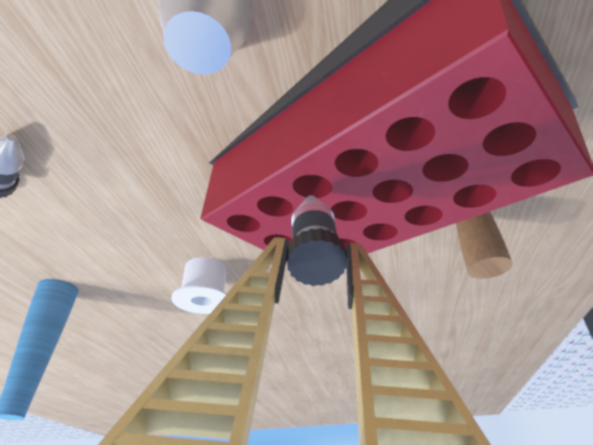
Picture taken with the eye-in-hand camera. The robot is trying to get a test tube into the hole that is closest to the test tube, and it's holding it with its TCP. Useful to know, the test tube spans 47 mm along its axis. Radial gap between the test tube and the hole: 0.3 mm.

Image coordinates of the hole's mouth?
[312, 187]

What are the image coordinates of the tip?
[311, 199]

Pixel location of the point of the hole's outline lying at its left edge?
[292, 185]

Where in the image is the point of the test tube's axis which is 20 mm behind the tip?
[313, 223]

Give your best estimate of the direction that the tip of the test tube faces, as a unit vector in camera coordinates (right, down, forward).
[-0.04, -0.59, 0.81]

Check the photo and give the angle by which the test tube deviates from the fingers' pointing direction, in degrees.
9

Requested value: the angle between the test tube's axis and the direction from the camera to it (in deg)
33

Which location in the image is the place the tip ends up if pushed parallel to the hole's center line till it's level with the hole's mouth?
[312, 187]

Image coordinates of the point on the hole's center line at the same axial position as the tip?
[311, 199]

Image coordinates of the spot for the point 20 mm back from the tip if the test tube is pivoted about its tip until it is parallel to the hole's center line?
[308, 235]

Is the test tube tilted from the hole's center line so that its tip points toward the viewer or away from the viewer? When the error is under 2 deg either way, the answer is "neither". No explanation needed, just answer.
Away

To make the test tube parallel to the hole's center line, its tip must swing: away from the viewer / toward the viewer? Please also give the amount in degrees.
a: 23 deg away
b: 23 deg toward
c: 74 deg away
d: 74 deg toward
b

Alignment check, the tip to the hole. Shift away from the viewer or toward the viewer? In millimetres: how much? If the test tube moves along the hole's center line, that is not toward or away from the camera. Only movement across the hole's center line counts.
0.2 mm toward

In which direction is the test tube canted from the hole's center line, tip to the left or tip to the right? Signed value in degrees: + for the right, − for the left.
-5
